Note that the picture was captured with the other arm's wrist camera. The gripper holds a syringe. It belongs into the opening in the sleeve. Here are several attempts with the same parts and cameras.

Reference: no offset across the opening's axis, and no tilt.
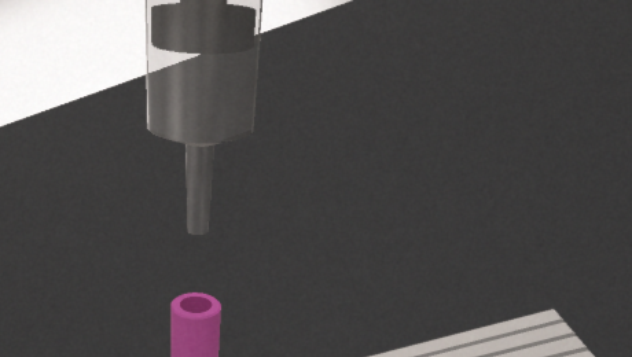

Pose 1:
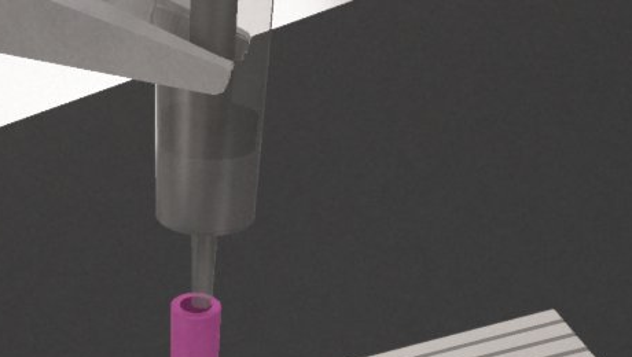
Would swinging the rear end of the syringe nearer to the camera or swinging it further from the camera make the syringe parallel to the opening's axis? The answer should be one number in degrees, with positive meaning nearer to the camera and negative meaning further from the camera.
-1
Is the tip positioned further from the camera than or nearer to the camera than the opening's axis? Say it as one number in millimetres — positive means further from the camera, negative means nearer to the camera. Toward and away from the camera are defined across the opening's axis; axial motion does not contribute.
-0.8
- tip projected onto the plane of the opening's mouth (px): (201, 306)

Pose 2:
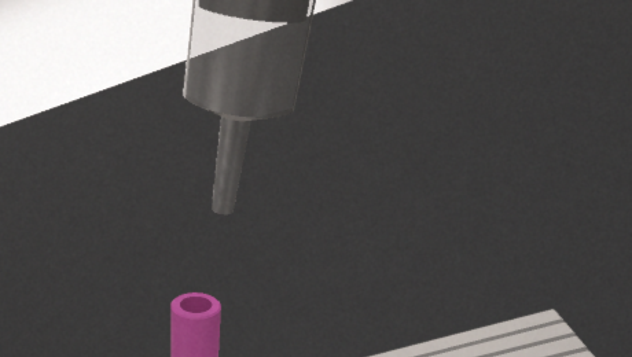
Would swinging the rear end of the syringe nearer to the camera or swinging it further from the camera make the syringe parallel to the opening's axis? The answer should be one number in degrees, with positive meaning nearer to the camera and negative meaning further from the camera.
-1
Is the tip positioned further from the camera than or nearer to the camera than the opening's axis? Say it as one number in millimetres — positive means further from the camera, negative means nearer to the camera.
-3.0
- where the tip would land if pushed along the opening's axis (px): (217, 311)

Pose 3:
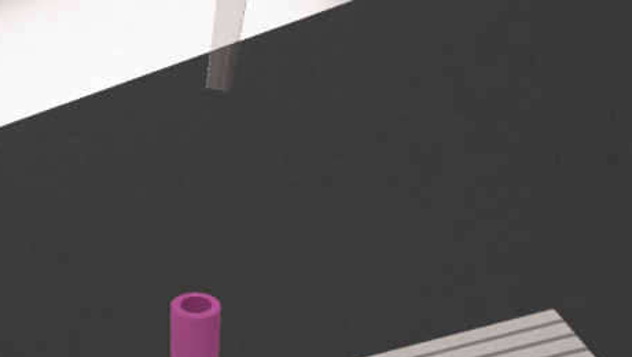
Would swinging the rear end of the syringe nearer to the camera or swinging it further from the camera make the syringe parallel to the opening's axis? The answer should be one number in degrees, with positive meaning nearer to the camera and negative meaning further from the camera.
14
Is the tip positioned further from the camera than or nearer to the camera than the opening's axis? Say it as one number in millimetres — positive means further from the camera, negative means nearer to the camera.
-0.5
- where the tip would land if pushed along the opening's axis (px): (209, 306)

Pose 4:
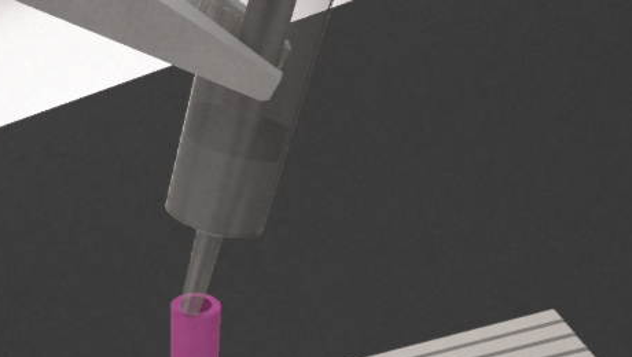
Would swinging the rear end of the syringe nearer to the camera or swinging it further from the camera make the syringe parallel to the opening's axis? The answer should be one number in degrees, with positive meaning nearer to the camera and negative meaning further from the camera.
6
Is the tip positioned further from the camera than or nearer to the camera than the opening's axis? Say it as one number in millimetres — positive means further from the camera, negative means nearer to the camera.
-5.3
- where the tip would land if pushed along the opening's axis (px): (189, 316)

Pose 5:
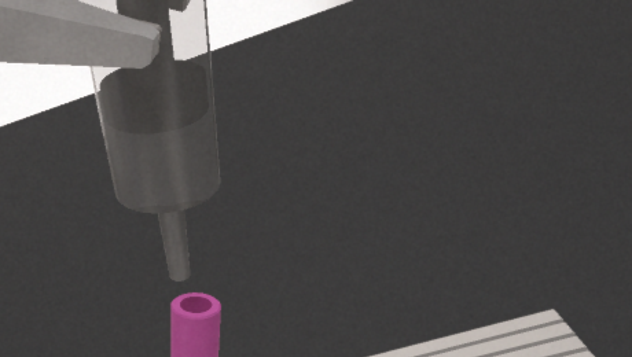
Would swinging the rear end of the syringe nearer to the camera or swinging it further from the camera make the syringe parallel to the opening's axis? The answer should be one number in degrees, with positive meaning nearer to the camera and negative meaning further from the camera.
-8
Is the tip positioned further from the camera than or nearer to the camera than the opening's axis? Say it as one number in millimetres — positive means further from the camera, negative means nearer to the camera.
-3.0
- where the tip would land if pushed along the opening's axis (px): (179, 310)

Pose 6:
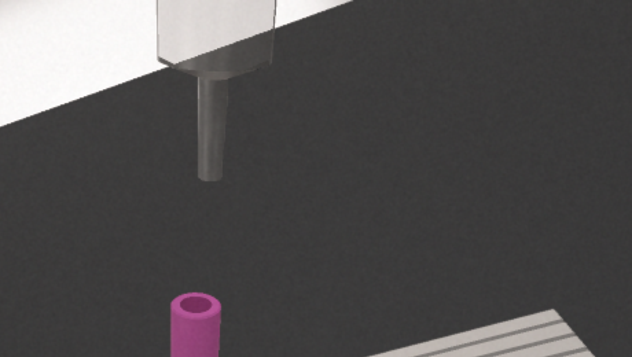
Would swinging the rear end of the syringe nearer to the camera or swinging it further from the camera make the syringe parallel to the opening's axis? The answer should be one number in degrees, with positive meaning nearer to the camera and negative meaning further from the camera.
0
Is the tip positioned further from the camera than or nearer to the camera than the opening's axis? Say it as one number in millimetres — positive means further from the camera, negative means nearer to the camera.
-3.0
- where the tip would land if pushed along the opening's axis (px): (205, 311)

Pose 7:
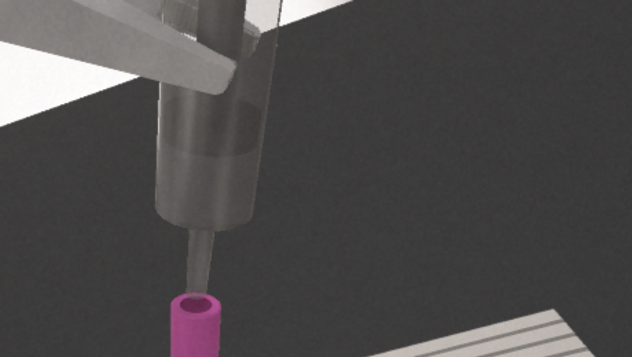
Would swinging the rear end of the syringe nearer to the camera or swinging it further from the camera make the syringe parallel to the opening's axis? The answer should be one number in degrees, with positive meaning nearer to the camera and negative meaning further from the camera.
-3
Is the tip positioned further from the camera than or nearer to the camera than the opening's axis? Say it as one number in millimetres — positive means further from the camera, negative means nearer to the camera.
2.1
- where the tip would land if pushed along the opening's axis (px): (195, 299)
